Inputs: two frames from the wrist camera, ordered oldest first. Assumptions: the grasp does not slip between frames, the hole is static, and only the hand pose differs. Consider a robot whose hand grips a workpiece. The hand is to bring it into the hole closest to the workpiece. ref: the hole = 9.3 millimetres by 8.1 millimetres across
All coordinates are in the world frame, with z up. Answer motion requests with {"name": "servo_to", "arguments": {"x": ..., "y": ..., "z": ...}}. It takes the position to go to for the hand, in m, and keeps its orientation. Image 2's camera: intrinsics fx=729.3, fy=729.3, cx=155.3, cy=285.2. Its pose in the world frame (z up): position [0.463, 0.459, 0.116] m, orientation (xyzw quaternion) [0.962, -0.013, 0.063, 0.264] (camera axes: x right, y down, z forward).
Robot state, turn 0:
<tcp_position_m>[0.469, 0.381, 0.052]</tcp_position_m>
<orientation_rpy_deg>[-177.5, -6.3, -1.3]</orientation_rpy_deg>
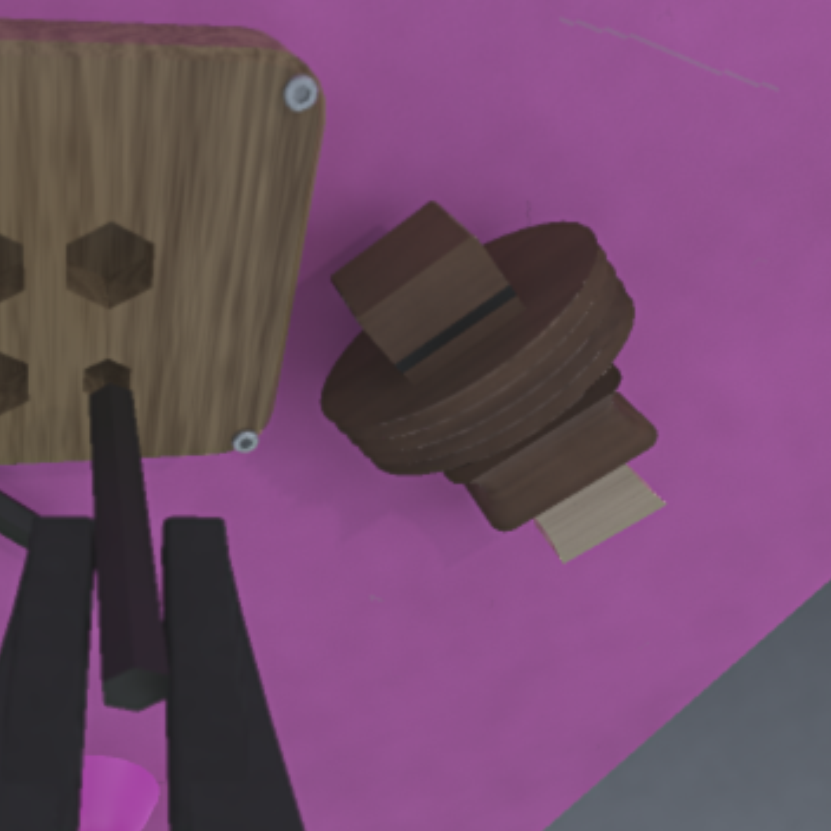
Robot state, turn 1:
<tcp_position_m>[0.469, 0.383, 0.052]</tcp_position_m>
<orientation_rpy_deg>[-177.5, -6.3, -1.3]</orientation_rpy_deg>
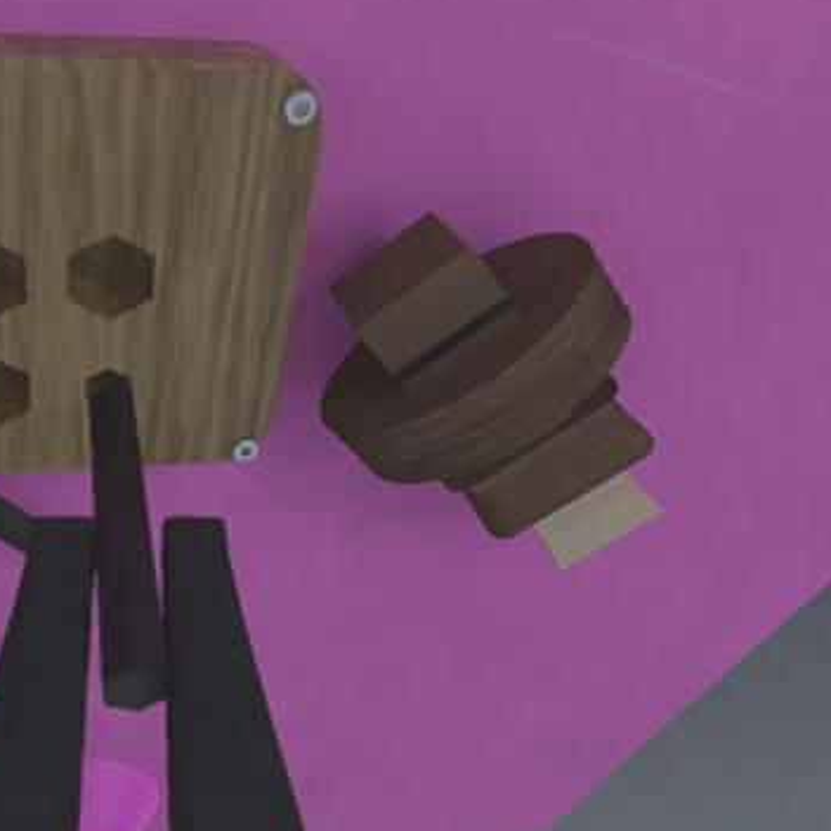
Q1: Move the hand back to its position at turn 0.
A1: {"name": "servo_to", "arguments": {"x": 0.469, "y": 0.381, "z": 0.052}}
